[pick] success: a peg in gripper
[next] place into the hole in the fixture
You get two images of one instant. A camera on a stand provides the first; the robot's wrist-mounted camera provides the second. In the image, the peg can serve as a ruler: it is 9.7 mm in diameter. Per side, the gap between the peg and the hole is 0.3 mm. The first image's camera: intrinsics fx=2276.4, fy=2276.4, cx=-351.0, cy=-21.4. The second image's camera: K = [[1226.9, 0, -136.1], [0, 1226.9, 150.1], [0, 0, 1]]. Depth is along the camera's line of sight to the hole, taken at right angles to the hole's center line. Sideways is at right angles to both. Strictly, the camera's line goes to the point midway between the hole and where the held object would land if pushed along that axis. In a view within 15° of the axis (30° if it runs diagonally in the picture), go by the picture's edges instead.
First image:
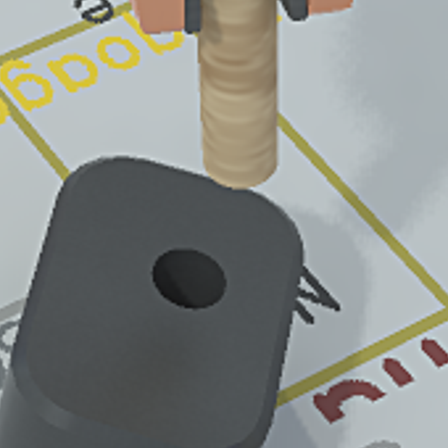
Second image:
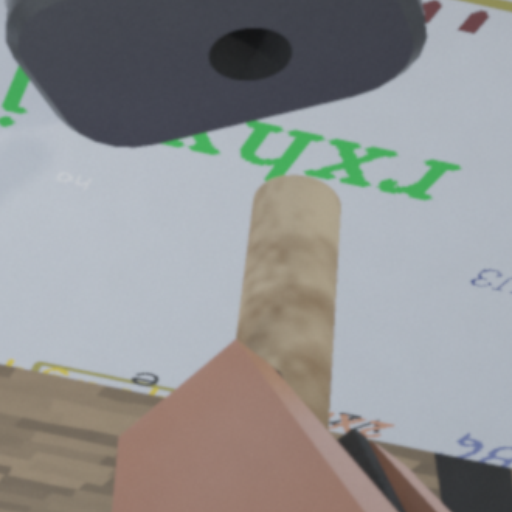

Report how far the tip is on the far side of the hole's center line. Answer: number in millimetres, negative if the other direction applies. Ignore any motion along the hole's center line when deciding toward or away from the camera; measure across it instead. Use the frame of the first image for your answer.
+4
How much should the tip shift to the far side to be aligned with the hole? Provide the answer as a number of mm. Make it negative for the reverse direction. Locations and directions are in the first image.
-4
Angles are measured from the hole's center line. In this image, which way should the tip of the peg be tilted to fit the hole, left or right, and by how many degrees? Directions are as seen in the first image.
Left, 12 degrees
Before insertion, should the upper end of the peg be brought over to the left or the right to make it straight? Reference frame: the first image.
right
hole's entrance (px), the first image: (189, 278)
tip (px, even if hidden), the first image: (240, 161)
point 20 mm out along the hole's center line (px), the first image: (217, 190)
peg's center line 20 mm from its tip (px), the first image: (237, 64)
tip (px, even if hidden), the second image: (296, 201)
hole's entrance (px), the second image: (250, 55)
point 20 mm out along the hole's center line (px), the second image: (258, 182)
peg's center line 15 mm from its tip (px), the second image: (287, 299)
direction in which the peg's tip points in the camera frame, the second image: [0.30, -0.68, 0.67]
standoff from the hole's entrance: 22 mm
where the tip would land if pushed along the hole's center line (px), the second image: (284, 55)
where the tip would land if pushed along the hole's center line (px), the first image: (207, 261)
